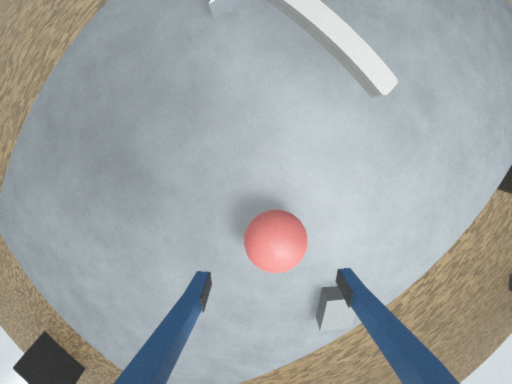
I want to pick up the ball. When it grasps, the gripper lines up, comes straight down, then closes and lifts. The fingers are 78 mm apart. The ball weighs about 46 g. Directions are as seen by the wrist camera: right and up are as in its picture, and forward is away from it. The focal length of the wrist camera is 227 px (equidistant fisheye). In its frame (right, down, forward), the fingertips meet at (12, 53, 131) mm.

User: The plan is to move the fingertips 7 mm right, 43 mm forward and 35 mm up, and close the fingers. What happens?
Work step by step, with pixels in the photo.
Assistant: Open fingertips: (229, 215) and (328, 214)
Their height above the table: 32 mm
Way in: clear.
The fingers overlap it by 11 mm from their tips.
They only catch its edge, so the first finger pushes it aside.
Answer: A finger catches its edge, and pushes it aside.
